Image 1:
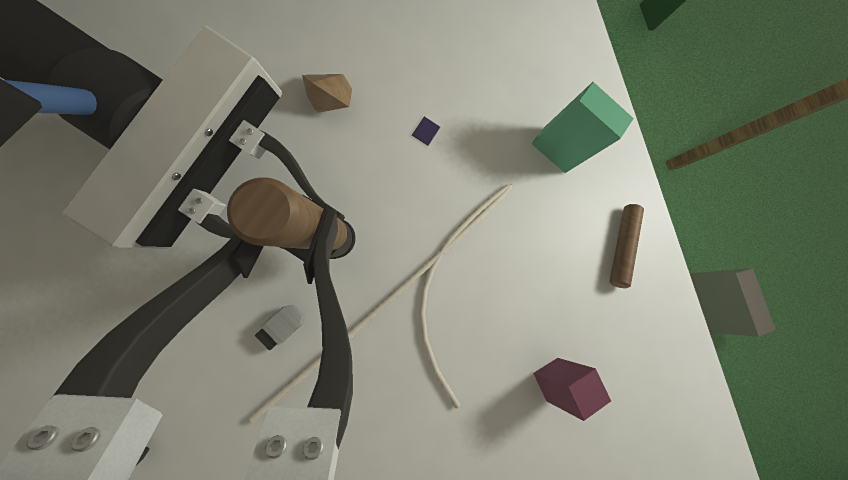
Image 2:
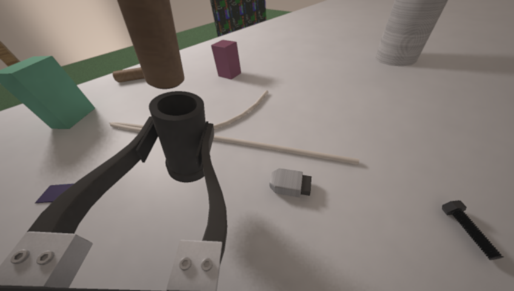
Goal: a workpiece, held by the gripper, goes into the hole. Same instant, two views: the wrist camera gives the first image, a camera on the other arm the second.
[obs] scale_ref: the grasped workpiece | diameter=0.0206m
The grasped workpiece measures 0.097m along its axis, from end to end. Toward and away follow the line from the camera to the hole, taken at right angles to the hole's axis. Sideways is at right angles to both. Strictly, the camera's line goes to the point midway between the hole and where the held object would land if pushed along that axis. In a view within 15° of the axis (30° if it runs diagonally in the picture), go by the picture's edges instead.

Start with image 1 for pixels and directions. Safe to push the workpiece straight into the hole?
Not yet. Tilt the workpiece's rear end 2° down in the image, pivoting on its leading end. Move the workpiece 10.6 mm left and 1.5 mm down in the image. Then push it straight in.
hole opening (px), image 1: (316, 236)
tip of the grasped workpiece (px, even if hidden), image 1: (330, 233)
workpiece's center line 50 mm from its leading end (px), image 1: (306, 225)
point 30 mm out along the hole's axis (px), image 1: (301, 234)
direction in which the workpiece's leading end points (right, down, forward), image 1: [-0.11, 0.04, 0.99]
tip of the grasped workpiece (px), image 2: (166, 81)
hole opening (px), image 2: (177, 104)
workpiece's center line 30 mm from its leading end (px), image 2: (150, 22)
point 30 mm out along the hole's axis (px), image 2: (166, 51)
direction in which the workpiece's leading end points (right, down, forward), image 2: [-0.11, 0.68, 0.72]
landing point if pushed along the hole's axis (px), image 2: (169, 95)
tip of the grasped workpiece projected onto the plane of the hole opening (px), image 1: (333, 234)

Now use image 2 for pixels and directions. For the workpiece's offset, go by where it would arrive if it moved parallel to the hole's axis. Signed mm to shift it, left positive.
-3.3 mm

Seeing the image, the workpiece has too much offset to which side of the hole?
The left
